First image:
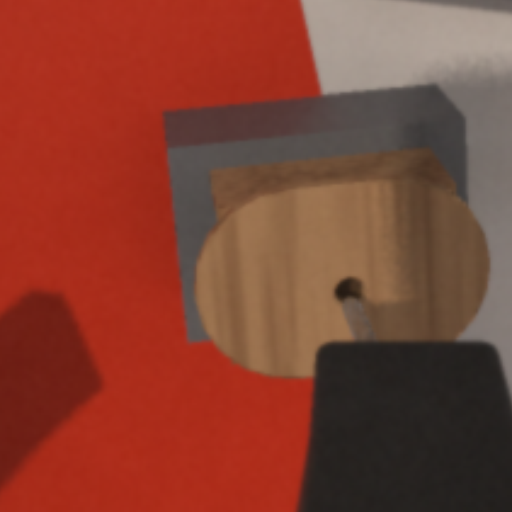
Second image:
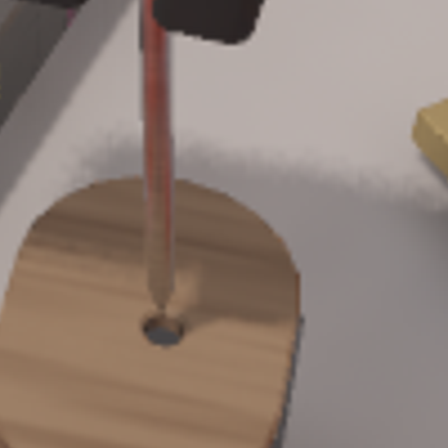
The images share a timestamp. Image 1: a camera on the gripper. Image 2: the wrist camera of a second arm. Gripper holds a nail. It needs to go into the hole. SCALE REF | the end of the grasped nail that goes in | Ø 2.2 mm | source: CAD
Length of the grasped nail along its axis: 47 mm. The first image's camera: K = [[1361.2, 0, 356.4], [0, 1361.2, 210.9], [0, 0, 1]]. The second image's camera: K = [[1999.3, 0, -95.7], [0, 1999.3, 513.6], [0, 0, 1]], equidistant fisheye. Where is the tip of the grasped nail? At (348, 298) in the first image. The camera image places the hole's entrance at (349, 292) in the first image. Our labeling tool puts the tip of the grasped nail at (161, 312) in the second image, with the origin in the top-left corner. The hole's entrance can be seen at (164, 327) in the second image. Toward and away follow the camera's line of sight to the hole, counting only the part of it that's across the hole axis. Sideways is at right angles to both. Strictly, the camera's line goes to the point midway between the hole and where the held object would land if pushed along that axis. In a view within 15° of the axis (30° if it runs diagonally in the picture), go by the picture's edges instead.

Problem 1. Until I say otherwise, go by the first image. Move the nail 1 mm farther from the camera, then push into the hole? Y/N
No. Tilt the nail's back end 6° farther from the camera, pivoting on its tip. Then make that move, and slide it straight in.
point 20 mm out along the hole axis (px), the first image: (382, 371)
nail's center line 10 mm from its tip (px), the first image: (360, 327)
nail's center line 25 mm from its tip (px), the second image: (156, 82)
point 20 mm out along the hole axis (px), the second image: (192, 151)
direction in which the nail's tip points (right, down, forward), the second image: [0.11, 0.55, 0.83]
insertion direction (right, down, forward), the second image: [0.00, 0.56, 0.83]
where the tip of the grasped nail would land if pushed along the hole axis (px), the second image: (158, 331)
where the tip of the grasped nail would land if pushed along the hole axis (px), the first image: (344, 289)
